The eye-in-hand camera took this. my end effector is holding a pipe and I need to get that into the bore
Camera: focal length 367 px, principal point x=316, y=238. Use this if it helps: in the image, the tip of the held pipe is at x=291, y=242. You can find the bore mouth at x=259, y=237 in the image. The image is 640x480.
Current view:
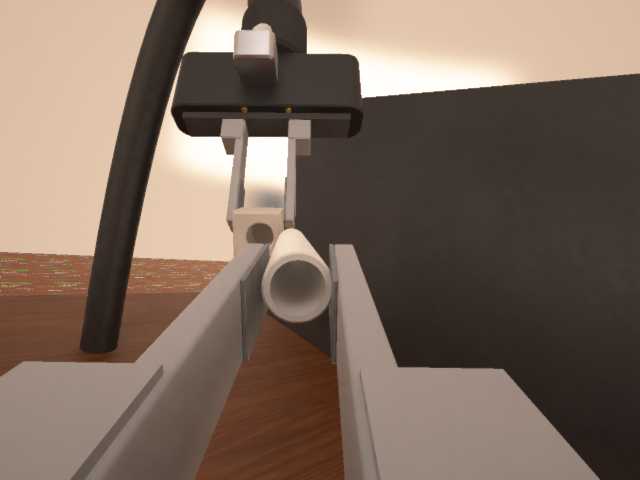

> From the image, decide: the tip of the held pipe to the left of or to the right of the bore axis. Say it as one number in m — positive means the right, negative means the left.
0.0207
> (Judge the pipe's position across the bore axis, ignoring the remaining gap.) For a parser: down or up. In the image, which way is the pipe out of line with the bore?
down
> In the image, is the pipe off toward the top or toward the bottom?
Bottom
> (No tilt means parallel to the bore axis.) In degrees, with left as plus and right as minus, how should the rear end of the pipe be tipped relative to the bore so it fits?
+3°
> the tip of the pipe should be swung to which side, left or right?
right
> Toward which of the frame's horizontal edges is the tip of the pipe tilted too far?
Toward the bottom edge
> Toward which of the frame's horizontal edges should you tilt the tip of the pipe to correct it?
Toward the top edge
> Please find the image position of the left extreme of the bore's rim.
x=246, y=237
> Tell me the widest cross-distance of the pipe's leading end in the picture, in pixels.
28
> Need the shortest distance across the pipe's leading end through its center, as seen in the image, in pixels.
28
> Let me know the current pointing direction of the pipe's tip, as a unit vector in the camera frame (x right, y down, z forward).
[-0.08, -0.06, 0.99]
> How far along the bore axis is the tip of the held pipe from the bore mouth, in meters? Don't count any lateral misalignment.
Can't tell exactly from nearly end-on: about 0.0000 to 0.0250 m. A side view would settle it.
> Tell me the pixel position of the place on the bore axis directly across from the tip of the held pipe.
x=257, y=239
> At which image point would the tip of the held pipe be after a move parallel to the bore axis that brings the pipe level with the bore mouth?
x=292, y=239
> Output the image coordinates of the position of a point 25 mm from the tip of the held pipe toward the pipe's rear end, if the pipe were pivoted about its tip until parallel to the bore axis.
x=289, y=250
